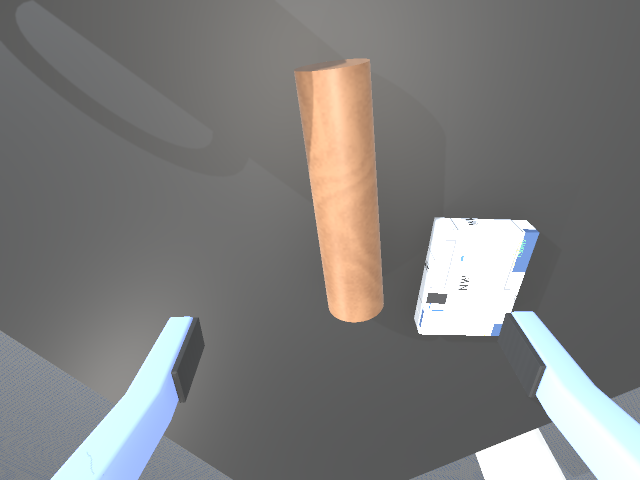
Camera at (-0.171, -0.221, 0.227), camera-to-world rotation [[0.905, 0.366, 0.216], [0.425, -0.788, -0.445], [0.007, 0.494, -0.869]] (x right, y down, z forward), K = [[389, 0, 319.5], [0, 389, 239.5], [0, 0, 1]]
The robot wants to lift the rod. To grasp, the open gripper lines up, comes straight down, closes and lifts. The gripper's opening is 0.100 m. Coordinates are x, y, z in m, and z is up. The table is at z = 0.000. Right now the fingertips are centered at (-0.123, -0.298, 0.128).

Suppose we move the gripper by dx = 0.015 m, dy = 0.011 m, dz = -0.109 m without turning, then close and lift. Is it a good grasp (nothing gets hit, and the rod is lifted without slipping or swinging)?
Yes

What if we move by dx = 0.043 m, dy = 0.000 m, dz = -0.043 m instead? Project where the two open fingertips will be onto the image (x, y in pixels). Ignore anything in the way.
(318, 295) and (538, 292)

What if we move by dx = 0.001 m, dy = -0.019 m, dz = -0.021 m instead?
(205, 328) and (452, 324)

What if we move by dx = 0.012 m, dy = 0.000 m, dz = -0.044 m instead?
(255, 270) and (482, 266)

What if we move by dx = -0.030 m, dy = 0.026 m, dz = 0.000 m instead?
(128, 235) and (475, 230)

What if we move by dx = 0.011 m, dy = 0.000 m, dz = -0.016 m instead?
(240, 311) and (506, 307)

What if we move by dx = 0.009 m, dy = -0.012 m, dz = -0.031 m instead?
(233, 305) and (469, 302)

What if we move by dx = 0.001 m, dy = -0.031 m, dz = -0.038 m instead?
(206, 320) and (425, 317)

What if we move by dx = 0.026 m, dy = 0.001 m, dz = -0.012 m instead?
(278, 327) and (545, 323)
